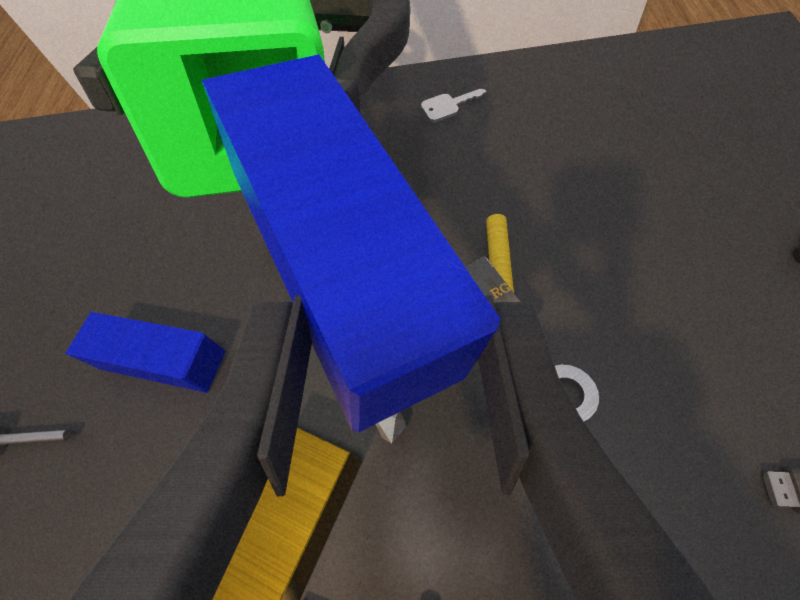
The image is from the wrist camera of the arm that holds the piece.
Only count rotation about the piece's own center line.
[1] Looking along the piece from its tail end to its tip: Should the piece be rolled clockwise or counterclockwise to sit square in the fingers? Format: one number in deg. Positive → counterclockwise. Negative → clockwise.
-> 5
